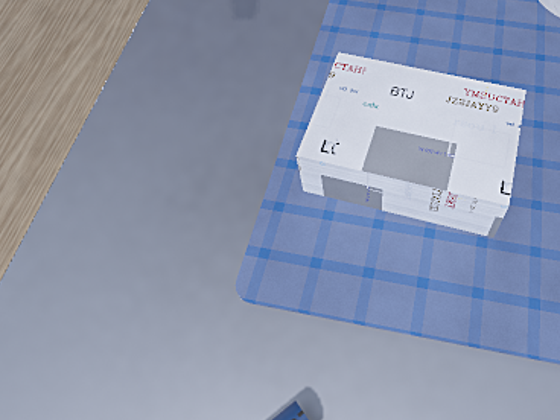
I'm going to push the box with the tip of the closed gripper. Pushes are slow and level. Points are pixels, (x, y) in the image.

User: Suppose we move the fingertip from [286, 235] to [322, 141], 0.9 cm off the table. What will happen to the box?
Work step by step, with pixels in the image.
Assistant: In the image, it goes mostly up.
The center of mass is at [413, 141]. Projected to the push's height, it's at [411, 151].
The push's line passes left of the center of mass.
Pushing up, left of the center of mass, turns it clockwise.
Answer: It slides, and turns clockwise by about 25° (seen from above).
